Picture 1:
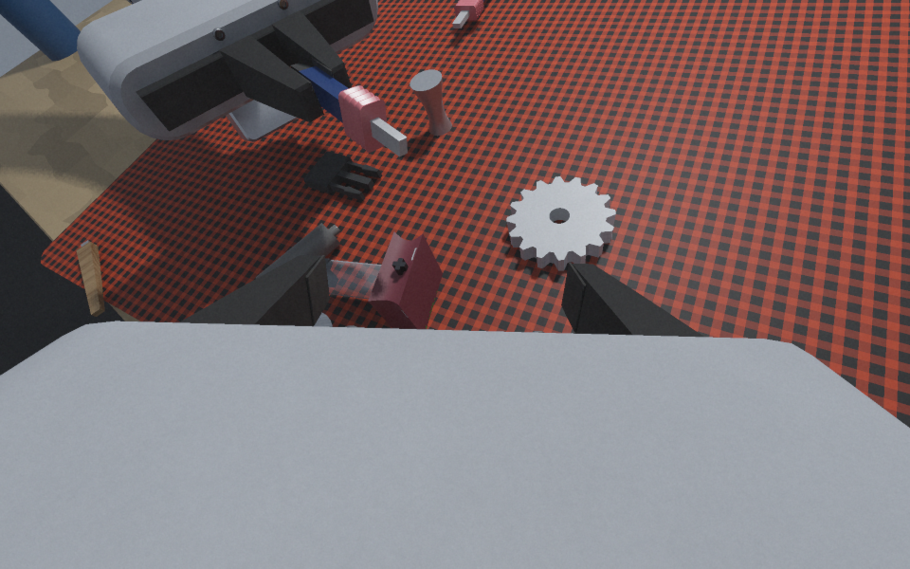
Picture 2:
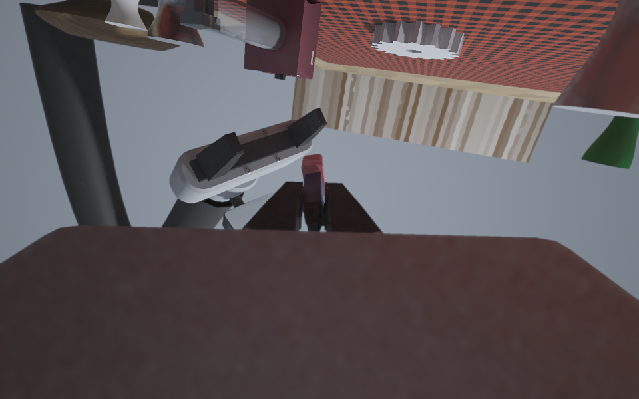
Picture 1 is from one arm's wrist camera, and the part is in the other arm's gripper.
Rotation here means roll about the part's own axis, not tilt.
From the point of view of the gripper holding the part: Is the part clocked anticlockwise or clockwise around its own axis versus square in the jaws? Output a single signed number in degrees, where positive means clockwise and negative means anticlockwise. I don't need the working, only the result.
-10
